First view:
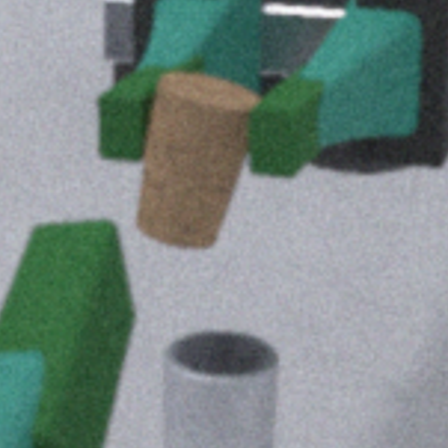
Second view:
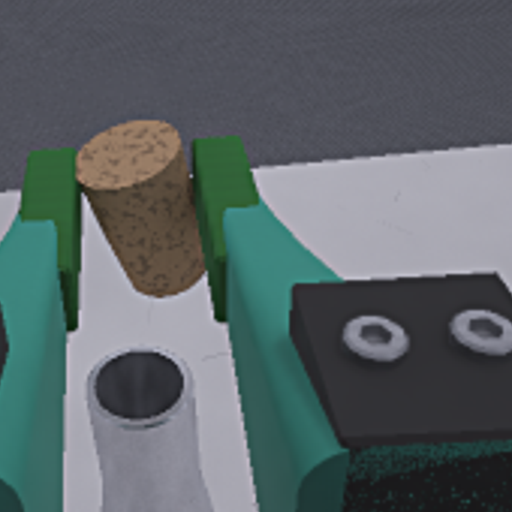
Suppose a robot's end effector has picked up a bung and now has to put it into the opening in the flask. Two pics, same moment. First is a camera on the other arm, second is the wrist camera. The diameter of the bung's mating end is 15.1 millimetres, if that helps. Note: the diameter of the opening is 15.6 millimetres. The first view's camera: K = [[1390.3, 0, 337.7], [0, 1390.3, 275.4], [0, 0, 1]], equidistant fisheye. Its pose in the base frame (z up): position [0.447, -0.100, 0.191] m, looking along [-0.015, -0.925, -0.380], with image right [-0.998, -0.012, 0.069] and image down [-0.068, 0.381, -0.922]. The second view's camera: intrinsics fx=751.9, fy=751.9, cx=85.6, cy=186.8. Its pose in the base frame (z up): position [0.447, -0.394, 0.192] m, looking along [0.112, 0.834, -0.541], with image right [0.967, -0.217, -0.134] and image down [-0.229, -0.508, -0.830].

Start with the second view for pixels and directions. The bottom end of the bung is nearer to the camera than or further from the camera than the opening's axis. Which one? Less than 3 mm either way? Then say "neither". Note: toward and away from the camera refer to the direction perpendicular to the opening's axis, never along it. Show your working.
The second view: leading end at (168, 267), opening at (138, 383)
The first view: leading end at (175, 231), opening at (221, 353)
Let g be the gap along the axis, d the offset away from the second view's camera, and s the offset to the right in the second view
s ≈ 7.1 mm
In the second view it looks 17.3 mm out along the axis: 0.67 g + 0.74 d - 0.03 s = 17.3
In the first view it looks 18.7 mm out along the axis: 0.9 g - 0.42 d + 0.12 s = 18.7
Solving: g = 21.7 mm, d = 4.0 mm
Answer: further
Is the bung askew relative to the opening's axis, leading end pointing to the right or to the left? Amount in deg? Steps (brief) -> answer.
Leading end at (168, 267)
20 mm back along its center line: (132, 171)
If it were straight, that would be at (157, 161)
The difference has a component of 26.2 px to the left
At about 6.86 px/mm, that's 26.2 / 6.86 = 3.8 mm
Its tail end leans asin(3.8 / 20) = 11° that way, so its leading end points to the right
Answer: right, 11°
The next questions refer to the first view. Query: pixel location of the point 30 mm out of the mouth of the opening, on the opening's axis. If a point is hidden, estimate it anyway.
(228, 179)
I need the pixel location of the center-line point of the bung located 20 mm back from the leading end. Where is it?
(205, 112)
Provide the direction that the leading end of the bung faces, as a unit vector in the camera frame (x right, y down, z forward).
[-0.27, 0.90, 0.36]
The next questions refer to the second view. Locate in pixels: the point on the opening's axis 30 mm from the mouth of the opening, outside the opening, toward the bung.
(119, 246)
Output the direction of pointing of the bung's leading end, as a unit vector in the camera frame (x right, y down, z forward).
[0.32, 0.76, 0.56]
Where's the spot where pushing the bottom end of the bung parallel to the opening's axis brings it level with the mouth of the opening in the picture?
(177, 362)
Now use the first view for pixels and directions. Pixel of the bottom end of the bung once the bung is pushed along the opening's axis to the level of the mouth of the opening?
(172, 356)
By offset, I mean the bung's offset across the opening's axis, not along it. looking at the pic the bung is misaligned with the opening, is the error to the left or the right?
to the left
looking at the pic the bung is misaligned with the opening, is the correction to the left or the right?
to the right
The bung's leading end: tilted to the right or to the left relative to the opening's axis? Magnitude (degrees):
left, 11°
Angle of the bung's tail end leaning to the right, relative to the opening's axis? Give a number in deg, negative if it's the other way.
11
